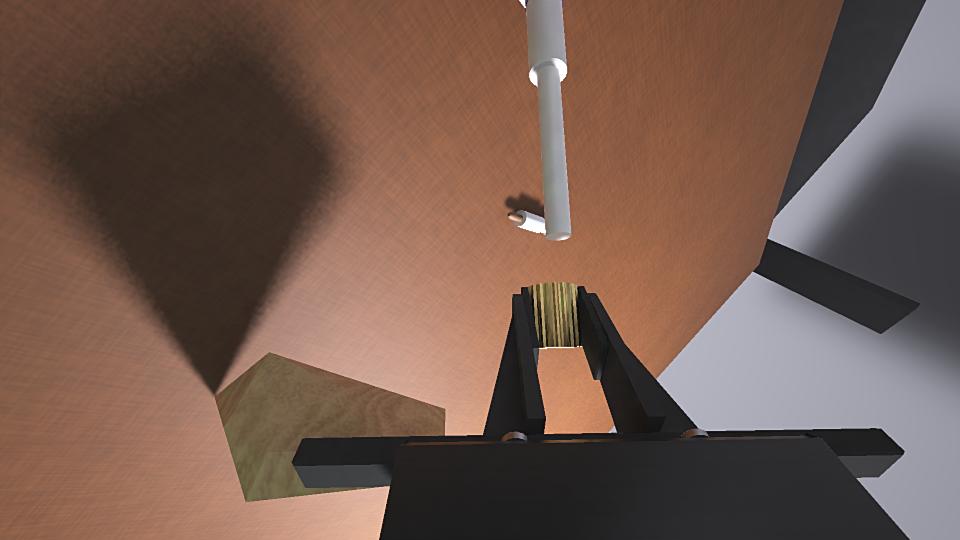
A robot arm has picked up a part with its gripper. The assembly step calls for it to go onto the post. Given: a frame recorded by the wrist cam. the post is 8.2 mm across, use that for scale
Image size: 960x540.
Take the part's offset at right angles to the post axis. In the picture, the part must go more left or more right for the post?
More right

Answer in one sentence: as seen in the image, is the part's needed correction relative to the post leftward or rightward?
Its needed correction is rightward.

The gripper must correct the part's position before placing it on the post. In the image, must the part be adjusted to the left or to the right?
To the right

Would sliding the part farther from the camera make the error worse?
Yes
